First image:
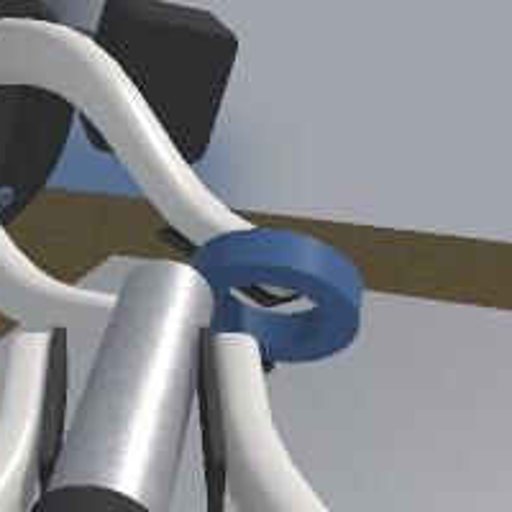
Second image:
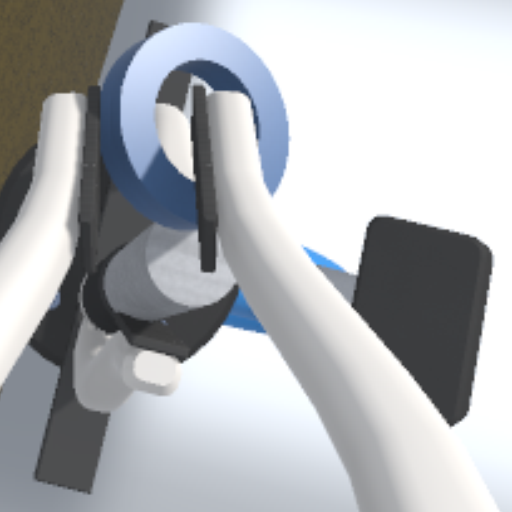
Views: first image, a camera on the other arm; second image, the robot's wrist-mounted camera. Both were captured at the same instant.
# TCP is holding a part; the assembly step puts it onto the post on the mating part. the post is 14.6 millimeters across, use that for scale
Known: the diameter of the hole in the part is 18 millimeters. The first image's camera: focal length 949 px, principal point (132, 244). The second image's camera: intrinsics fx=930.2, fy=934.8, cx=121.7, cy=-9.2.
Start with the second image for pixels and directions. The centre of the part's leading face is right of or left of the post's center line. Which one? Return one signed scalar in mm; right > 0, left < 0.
-3.1
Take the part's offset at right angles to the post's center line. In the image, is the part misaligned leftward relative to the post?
Yes
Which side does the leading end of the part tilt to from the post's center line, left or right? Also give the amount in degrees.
left, 21°
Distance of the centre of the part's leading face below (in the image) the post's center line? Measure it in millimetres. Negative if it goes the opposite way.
-16.8
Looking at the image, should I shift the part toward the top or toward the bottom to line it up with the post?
Shift it toward the bottom of the image.
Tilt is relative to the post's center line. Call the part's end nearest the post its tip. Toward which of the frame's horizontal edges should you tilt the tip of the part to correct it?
Toward the bottom edge
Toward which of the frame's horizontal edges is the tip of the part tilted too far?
Toward the top edge
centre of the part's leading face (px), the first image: (268, 317)
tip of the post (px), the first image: (167, 299)
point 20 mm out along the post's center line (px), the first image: (186, 233)
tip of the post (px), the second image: (193, 254)
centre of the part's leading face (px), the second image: (182, 130)
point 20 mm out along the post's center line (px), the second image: (227, 236)
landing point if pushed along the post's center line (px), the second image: (171, 142)
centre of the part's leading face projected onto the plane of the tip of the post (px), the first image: (264, 346)
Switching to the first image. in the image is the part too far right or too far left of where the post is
too far right
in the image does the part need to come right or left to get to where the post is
left
